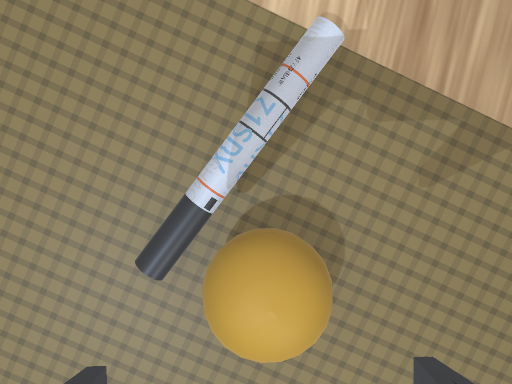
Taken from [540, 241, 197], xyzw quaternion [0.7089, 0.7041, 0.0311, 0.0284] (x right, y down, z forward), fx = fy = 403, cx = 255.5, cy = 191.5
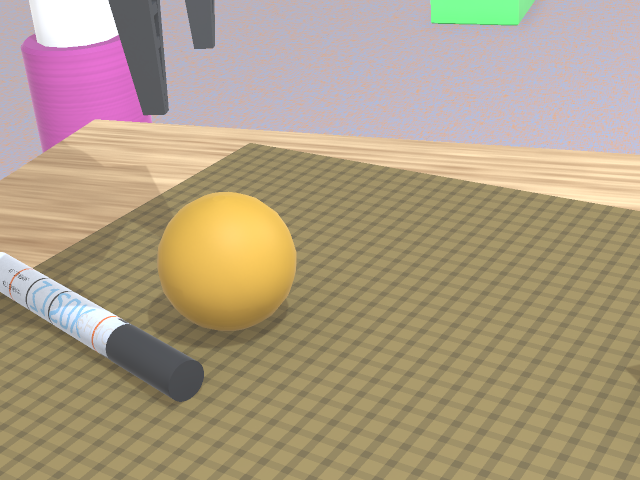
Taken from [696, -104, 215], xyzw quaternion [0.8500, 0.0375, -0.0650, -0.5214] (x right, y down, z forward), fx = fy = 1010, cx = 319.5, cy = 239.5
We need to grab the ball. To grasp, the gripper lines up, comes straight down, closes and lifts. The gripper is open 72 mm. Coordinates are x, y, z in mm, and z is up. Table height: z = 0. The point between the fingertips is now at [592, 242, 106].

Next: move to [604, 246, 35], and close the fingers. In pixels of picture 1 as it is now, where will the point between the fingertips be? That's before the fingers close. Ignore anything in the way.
[267, 311]

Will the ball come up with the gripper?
Yes.

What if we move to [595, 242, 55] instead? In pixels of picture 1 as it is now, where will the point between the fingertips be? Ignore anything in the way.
[258, 310]

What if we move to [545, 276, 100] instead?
[398, 176]
